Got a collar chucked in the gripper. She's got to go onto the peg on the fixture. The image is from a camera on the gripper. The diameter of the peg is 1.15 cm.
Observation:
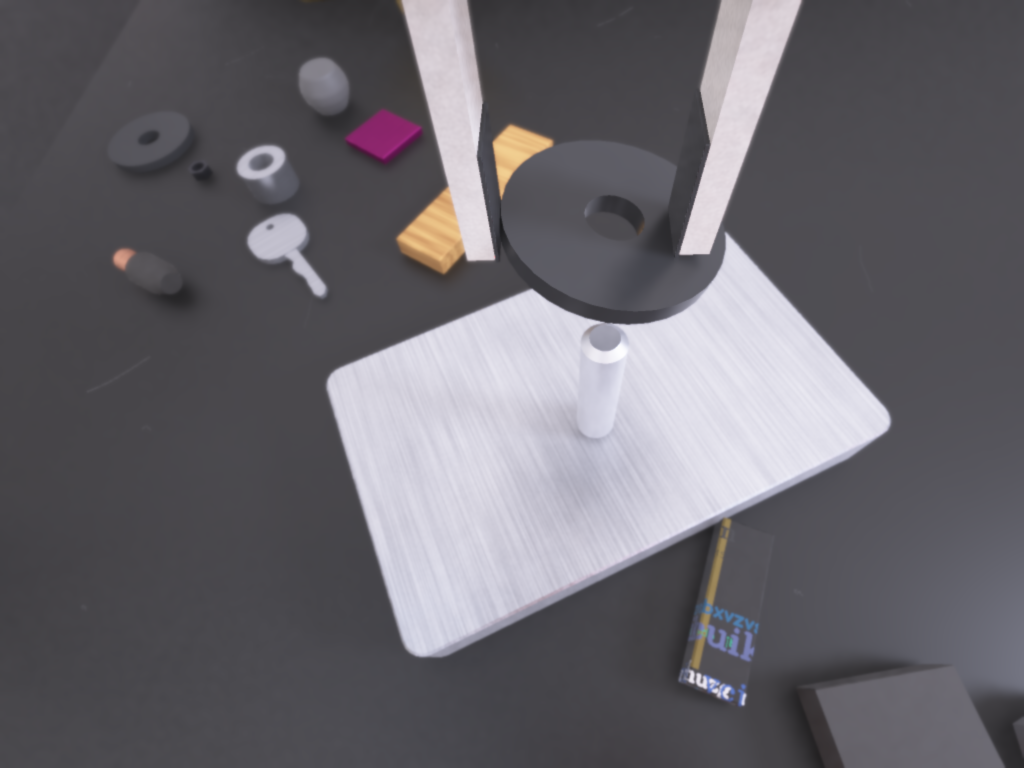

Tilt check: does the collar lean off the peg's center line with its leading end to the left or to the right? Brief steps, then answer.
Leading end at (608,233)
10 mm back along its center line: (622,196)
If it were straight, that would be at (612,196)
The difference has a component of 10.3 px to the right
At about 5.2 px/mm, that's 10.3 / 5.2 = 2.0 mm
Its top leans asin(2.0 / 10) = 12° that way, so its leading end points to the left
So: Left
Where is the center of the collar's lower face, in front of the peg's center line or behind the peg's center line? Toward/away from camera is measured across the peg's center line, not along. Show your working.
Leading end at (608,233), peg at (605,338)
Gap along the axis ≈ 21.1 mm
Pushed straight on, it lands at (602,295)
Its miss has a component of 42.1 px away from the viewer
Scale that way ≈ 3.39 px/mm
Offset = 42.1 / 3.39 = 12.4 mm
So: Behind
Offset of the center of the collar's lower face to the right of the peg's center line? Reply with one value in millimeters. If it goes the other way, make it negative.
-1.8
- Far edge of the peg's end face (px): (606,325)
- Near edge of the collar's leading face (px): (598,322)
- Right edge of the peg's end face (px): (621,339)
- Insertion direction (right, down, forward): [0.09, 0.46, 0.88]
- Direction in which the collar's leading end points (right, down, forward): [-0.11, 0.46, 0.88]
